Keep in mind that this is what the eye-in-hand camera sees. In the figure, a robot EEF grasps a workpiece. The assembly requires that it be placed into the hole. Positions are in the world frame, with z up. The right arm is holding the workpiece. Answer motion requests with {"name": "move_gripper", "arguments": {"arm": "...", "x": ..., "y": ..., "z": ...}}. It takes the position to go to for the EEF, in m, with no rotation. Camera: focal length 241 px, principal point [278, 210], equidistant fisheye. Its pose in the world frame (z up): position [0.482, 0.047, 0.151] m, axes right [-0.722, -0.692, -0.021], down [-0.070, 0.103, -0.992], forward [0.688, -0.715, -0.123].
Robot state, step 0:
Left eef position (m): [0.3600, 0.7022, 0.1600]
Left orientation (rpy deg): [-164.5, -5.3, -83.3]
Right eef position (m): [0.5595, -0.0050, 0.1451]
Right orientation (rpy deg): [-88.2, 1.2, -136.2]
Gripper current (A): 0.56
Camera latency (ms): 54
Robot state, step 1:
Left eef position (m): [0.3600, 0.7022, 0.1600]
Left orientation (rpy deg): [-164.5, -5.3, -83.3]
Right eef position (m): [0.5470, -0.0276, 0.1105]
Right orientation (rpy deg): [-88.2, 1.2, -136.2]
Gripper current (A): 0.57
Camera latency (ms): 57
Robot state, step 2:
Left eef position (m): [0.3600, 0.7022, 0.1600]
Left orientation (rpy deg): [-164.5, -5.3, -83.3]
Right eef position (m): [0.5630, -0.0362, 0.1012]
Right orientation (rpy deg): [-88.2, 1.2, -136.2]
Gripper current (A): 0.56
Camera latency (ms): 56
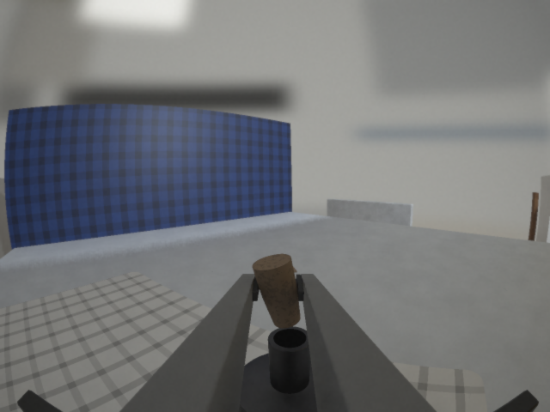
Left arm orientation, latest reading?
[-164.5, -5.3, -83.3]

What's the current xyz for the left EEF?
[0.3600, 0.7022, 0.1600]

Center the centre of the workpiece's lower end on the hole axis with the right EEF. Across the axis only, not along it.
{"name": "move_gripper", "arguments": {"arm": "right", "x": 0.5621, "y": -0.0374, "z": 0.1012}}

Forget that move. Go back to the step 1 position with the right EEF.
{"name": "move_gripper", "arguments": {"arm": "right", "x": 0.5470, "y": -0.0276, "z": 0.1105}}
